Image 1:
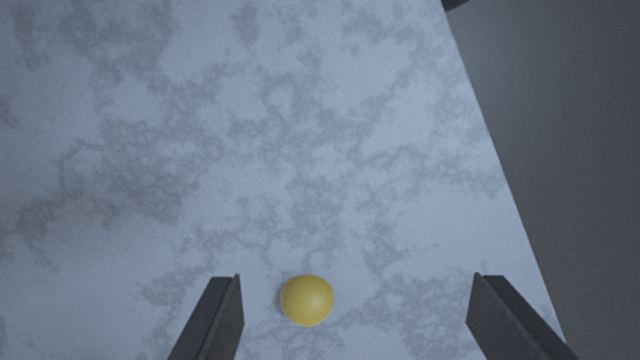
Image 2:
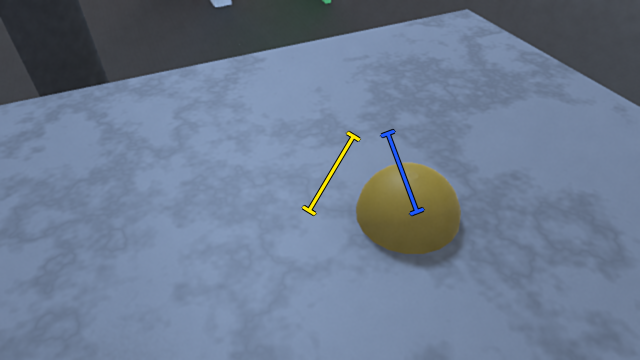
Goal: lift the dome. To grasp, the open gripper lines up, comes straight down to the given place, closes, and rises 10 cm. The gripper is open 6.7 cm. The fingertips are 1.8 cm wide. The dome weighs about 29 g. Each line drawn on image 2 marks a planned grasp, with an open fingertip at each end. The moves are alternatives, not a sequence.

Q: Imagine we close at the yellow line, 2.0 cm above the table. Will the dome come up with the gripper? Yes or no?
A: No

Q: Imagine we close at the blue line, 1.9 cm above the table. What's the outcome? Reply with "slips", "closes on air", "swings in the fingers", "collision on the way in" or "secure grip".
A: collision on the way in
